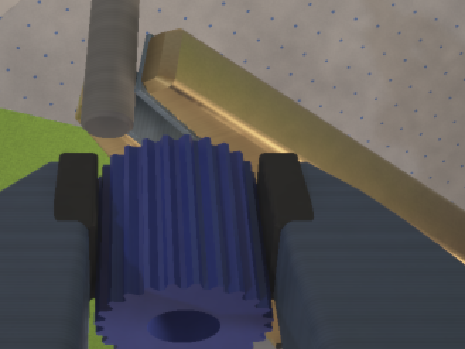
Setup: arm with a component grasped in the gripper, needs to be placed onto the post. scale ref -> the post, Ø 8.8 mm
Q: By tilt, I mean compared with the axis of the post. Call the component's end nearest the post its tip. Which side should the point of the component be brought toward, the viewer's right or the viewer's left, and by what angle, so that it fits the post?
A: The viewer's right, 3°

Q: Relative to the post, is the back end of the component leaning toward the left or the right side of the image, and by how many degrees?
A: Toward the right side, 3 degrees

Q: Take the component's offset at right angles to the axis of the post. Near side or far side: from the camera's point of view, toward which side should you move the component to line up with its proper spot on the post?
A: Far side

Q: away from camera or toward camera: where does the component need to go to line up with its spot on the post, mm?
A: away from camera, 3.0 mm

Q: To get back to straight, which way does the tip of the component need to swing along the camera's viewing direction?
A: Toward the camera

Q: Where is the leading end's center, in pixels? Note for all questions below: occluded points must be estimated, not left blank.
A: [176, 181]

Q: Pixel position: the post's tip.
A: [106, 127]

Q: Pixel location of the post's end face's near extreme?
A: [106, 116]

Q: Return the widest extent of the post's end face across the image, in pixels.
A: 45 px

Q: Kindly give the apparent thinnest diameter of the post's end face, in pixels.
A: 22 px

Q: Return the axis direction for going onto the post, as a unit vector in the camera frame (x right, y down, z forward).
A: [0.05, -0.79, 0.61]

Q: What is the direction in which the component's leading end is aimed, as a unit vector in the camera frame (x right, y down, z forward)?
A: [0.00, -0.70, 0.71]

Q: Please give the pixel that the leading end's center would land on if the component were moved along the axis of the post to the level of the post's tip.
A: [177, 121]
